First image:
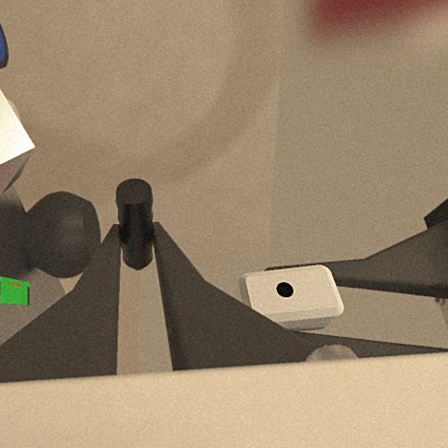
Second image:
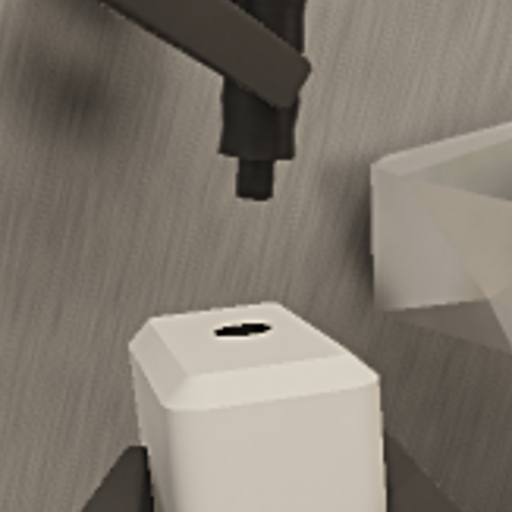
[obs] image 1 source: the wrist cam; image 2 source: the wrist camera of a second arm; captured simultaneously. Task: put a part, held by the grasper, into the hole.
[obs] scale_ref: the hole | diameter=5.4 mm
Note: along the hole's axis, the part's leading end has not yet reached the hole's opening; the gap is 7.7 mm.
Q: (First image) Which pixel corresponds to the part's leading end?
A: (138, 264)
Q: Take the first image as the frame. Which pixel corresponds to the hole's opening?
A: (284, 289)
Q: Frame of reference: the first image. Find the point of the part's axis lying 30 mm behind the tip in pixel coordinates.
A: (134, 207)
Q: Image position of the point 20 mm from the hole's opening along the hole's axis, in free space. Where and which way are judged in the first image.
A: (298, 266)
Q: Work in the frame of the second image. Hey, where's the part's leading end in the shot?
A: (254, 196)
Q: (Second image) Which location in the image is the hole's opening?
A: (243, 330)
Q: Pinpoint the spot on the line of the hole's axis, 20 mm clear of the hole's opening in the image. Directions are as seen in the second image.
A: (221, 104)
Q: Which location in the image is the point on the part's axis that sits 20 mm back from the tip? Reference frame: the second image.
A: (264, 37)
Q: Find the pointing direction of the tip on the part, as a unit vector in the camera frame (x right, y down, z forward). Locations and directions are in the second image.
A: [-0.07, 0.93, 0.37]
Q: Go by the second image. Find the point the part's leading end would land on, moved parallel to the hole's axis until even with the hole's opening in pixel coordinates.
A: (259, 255)
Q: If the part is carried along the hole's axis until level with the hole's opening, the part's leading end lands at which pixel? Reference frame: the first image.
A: (141, 272)
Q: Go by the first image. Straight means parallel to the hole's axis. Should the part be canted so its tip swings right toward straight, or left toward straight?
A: Right
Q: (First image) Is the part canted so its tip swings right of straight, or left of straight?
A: Left
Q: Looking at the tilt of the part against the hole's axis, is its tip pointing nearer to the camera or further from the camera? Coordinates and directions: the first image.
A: Nearer
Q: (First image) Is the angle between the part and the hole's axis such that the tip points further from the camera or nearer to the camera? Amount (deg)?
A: Nearer, 9.1°
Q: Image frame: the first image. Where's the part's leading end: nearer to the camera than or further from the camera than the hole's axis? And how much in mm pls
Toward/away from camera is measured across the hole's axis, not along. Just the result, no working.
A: Further, 1.7 mm
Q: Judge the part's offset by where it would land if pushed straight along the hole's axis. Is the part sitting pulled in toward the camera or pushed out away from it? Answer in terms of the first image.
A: Pushed out away from the camera, 1.7 mm.
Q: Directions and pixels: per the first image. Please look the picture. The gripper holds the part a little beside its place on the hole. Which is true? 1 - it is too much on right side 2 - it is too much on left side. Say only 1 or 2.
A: 2
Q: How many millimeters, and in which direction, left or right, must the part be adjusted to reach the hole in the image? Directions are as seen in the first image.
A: 49.4 mm, right
